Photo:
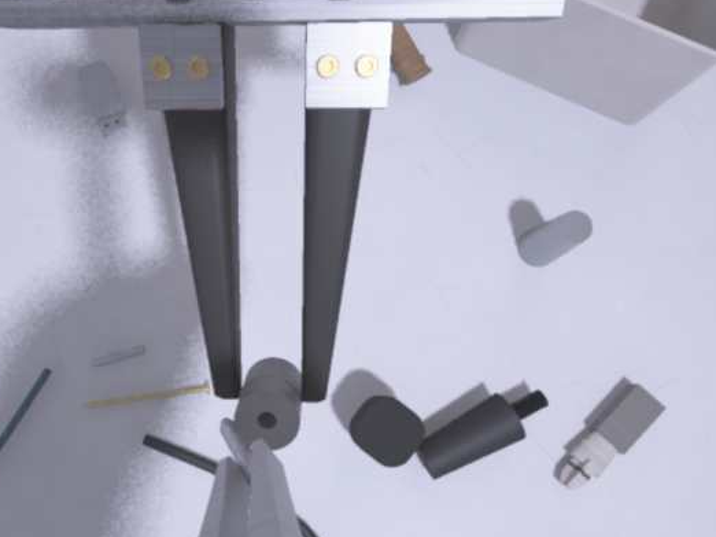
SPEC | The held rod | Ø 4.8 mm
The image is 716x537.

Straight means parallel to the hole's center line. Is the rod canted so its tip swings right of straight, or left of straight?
Left
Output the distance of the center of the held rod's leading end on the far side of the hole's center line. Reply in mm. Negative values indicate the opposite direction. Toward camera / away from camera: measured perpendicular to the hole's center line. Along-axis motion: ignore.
3.0
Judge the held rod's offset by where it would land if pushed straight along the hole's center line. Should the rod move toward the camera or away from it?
toward
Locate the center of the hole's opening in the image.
(266, 421)
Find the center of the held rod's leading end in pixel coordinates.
(225, 422)
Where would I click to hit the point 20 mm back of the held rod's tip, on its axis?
(248, 463)
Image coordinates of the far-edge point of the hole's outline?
(264, 429)
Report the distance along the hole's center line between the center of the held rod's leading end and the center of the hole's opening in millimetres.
0.8 mm
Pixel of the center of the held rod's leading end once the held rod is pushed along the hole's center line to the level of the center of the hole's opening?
(226, 421)
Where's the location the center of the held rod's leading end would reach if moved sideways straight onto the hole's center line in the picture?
(266, 423)
